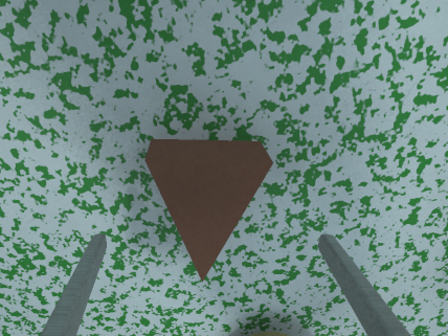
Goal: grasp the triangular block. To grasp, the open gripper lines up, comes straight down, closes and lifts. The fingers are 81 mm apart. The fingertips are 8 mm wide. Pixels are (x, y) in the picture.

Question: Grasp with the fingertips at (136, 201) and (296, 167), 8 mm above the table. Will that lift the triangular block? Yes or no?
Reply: Yes
